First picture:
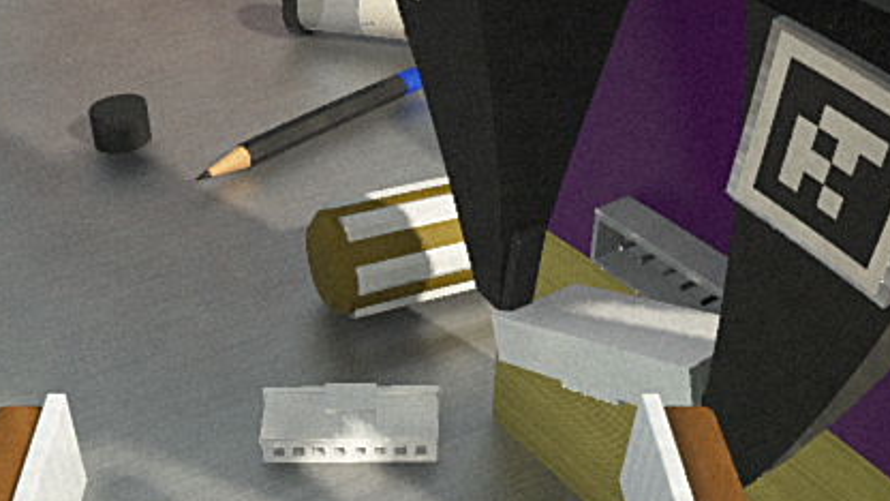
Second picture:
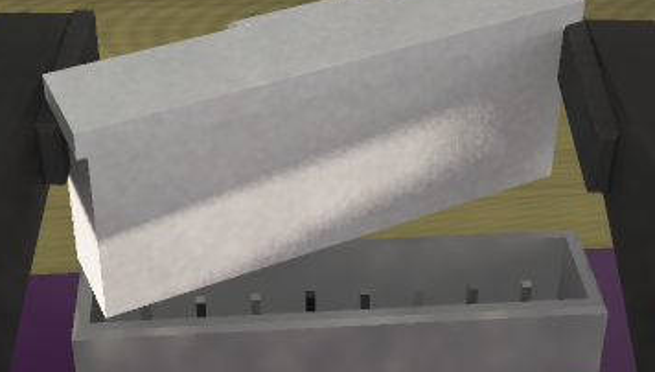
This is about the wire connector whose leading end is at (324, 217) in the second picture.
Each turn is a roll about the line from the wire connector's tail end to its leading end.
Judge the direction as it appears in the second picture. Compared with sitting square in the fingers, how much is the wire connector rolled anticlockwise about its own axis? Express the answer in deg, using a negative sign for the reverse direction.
26
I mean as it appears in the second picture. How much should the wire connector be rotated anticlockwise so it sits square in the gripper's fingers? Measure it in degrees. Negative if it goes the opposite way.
-26
